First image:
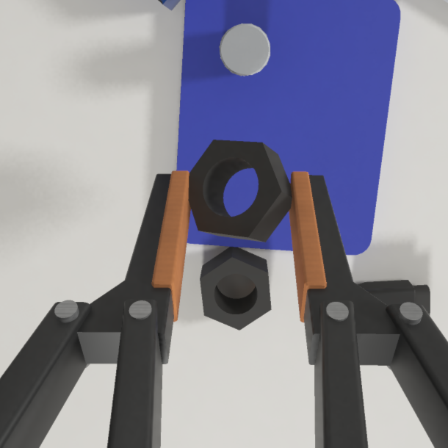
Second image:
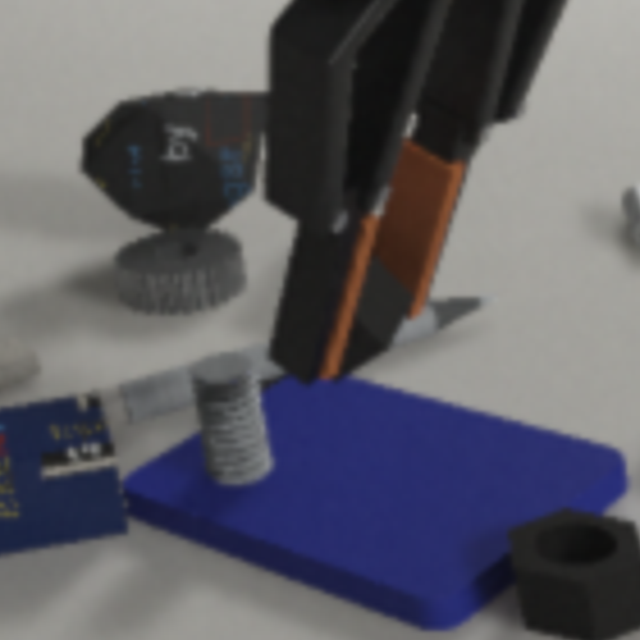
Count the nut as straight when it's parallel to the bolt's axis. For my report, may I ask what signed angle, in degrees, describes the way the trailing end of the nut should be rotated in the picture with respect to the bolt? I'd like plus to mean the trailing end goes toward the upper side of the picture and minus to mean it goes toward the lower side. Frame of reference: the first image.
-23°
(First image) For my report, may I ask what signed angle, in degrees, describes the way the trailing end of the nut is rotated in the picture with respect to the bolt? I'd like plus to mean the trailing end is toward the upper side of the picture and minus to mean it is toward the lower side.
+23°
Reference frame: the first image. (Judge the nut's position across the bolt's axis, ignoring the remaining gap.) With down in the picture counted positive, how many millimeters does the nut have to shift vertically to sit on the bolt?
-42 mm
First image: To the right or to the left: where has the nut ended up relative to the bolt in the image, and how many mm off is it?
To the right, 1 mm
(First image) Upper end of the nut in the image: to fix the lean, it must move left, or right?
right
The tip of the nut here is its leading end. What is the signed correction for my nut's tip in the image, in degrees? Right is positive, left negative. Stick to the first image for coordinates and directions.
-23°
